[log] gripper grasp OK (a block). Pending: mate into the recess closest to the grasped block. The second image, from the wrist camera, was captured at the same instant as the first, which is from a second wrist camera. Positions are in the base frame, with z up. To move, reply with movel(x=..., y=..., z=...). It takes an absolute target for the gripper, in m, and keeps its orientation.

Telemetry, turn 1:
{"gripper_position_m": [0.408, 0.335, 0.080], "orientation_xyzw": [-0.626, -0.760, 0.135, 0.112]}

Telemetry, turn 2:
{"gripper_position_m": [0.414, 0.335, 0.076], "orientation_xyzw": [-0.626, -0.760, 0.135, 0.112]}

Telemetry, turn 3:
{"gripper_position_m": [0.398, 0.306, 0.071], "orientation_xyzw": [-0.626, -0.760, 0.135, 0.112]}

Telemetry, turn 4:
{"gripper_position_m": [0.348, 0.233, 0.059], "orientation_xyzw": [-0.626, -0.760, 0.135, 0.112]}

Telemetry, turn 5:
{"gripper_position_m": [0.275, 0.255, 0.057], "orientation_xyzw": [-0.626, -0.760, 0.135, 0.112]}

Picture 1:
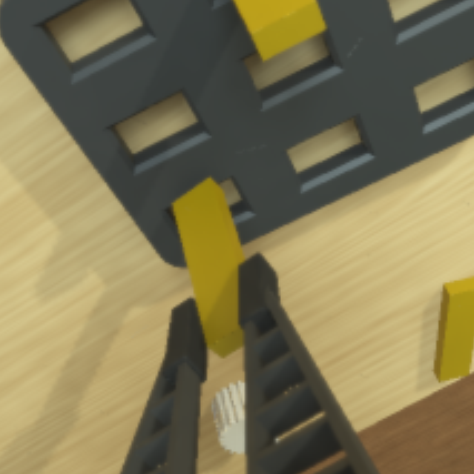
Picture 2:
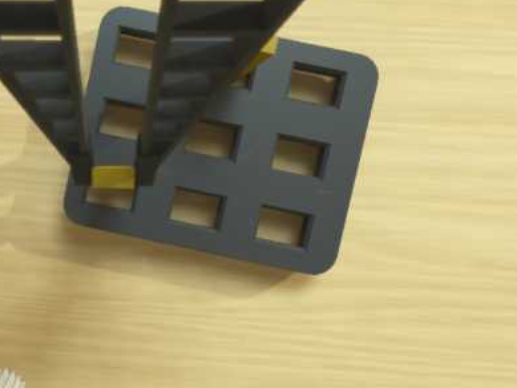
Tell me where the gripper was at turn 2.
[0.414, 0.335, 0.076]
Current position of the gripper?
[0.275, 0.255, 0.057]
